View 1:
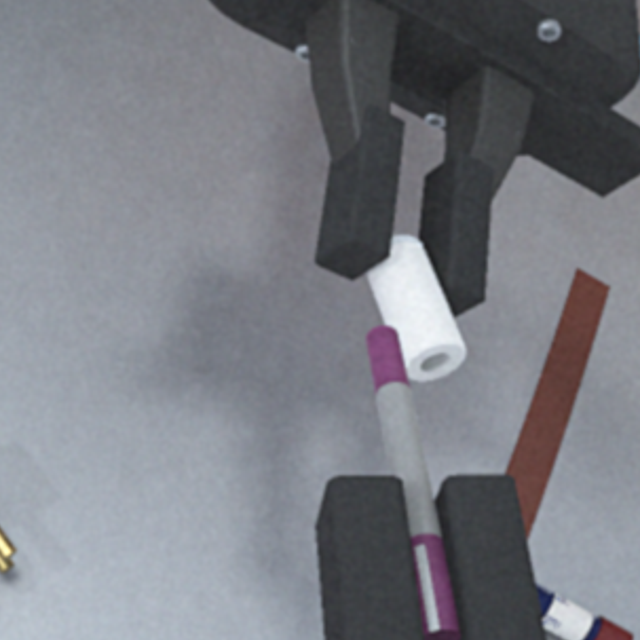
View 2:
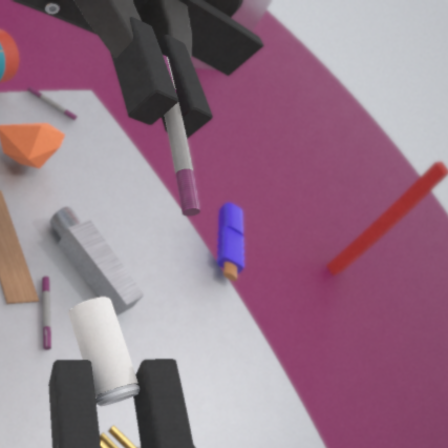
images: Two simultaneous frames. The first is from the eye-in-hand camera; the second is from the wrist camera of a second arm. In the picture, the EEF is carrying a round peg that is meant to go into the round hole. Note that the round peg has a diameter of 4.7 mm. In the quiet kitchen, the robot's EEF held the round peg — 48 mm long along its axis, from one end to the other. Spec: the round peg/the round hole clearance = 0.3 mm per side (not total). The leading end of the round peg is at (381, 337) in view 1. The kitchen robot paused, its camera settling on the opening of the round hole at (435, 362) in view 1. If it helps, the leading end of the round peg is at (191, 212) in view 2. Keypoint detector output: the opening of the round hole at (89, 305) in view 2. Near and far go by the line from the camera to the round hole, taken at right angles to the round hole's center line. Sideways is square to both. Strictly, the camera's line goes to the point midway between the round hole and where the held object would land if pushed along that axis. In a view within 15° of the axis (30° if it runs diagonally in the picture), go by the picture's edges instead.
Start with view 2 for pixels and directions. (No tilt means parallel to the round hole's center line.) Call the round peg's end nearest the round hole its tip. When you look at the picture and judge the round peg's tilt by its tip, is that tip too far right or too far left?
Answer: The tip is too far left.
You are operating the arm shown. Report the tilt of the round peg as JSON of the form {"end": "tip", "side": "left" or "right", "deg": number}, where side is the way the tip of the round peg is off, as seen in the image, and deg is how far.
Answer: {"end": "tip", "side": "left", "deg": 14}
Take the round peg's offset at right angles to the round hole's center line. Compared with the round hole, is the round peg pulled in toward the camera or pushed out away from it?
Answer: Pulled in
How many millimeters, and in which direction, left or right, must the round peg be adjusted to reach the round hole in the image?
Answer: 32.3 mm, left
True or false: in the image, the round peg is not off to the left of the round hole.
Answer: True
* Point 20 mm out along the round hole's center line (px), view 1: (474, 464)
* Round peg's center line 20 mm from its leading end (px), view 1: (404, 447)
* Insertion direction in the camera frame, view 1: [-0.18, -0.75, 0.63]
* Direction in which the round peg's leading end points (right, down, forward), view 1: [0.00, -0.64, 0.77]
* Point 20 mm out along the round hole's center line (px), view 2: (65, 235)
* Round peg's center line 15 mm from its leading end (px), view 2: (181, 159)
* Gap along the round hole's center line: 11.8 mm
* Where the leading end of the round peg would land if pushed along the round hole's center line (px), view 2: (209, 255)
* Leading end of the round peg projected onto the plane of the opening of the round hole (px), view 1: (357, 272)
